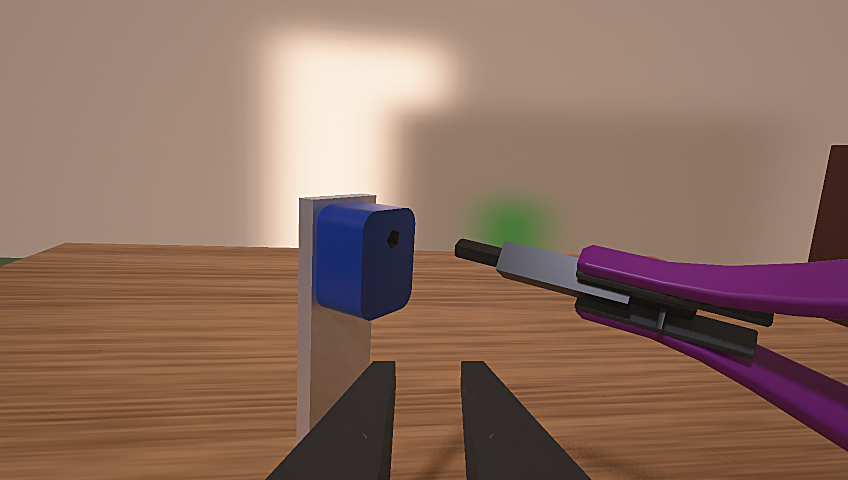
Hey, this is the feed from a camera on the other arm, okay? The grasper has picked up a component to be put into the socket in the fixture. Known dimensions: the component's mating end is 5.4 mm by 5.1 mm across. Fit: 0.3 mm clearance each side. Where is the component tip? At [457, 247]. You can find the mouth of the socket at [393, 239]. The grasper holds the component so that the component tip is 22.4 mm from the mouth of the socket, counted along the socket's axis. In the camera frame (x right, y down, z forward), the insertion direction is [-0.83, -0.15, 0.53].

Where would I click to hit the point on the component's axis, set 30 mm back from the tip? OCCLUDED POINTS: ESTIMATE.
[568, 275]
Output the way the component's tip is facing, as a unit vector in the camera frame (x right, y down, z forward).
[-0.88, -0.22, 0.43]
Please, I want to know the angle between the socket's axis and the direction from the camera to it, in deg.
54°
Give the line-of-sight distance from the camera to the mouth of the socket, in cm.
15.1 cm
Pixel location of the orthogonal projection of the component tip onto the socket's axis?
[459, 251]
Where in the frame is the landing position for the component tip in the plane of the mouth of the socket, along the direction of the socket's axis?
[391, 236]
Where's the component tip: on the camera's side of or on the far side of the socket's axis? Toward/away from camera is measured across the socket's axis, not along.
camera's side
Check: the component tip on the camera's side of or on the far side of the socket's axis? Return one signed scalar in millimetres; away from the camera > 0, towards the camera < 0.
-1.2
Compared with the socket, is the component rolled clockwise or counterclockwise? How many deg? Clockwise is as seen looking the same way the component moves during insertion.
clockwise, 26°
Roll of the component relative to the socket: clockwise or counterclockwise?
clockwise
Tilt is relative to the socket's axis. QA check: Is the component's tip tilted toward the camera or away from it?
The tip is tilted 7° toward the camera.
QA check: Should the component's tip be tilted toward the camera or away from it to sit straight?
The tip should be tilted 7° away from the camera.
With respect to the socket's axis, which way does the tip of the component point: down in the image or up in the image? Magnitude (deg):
up, 4°
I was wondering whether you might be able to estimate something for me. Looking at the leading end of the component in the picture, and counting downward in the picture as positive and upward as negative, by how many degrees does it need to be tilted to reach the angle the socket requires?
+4°
